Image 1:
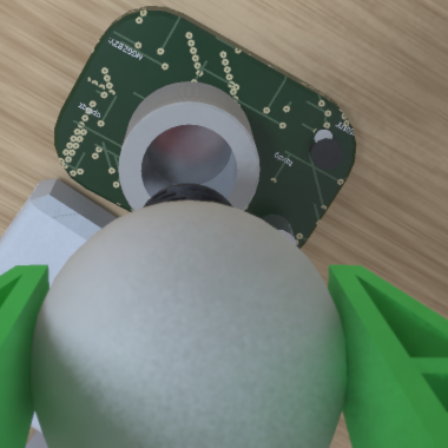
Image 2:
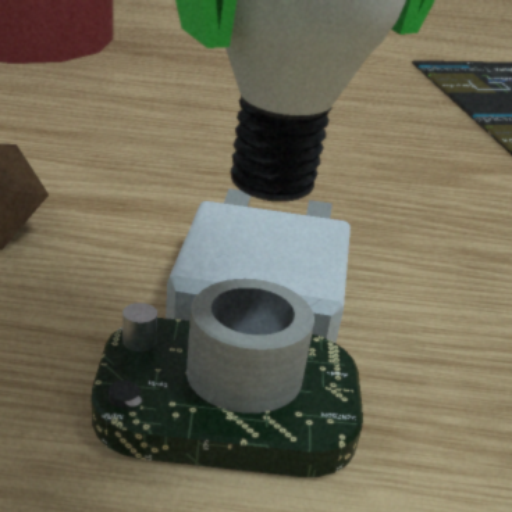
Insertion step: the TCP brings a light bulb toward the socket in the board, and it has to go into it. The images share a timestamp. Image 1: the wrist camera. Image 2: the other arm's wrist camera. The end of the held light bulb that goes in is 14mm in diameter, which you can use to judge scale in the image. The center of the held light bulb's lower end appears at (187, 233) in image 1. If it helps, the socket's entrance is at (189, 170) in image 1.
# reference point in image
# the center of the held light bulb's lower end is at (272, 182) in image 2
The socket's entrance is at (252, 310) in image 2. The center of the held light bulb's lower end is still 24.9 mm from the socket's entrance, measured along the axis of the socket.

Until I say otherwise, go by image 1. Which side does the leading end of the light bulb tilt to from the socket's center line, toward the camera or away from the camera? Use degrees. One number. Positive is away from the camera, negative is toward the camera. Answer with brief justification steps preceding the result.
If it were straight, the light bulb would be seen about 24° from end-on
It's seen about 21° from end-on
Its tail end leans 24 - 21 = 3° toward the camera, so its leading end points away from the camera
Answer: 3

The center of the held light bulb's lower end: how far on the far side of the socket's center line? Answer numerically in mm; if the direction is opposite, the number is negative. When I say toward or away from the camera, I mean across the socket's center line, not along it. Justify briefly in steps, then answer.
Image 1: leading end at (187, 233), socket at (189, 170)
Image 2: leading end at (272, 182), socket at (252, 310)
Let g be the gap along the axis, d the offset away from image 1's camera, and s the offset to the right in image 1
s ≈ -0.2 mm
In image 1 it looks 7.9 mm out along the axis: 0.33 g + 0.95 d = 7.9
In image 2 it looks 20.7 mm out along the axis: 0.83 g + 0.47 d - 0.29 s = 20.7
Solving: g = 25.1 mm, d = -0.4 mm
Answer: -0.4

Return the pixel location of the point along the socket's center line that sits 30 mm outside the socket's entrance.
(189, 252)

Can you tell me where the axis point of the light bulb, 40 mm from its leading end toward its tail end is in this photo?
(188, 423)

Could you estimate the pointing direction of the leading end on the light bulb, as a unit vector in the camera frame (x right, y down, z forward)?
[0.00, -0.18, 0.98]

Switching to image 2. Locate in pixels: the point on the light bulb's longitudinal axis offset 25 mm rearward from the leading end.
(299, 15)

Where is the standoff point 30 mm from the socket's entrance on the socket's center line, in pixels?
(274, 150)

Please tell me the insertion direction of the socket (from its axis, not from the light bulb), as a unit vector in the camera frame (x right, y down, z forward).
[-0.06, 0.75, 0.66]

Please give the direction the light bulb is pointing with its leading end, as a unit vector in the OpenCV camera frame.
[-0.08, 0.72, 0.69]

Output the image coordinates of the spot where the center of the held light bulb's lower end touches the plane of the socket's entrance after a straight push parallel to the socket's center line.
(254, 311)

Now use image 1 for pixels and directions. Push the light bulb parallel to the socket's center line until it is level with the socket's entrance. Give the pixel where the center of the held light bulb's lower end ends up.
(188, 169)

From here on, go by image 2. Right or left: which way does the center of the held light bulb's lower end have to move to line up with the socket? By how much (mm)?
left, 0.3 mm

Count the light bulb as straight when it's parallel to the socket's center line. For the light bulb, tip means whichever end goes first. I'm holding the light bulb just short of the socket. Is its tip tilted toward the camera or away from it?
Away from the camera.

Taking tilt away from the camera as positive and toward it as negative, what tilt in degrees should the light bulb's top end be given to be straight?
+3°
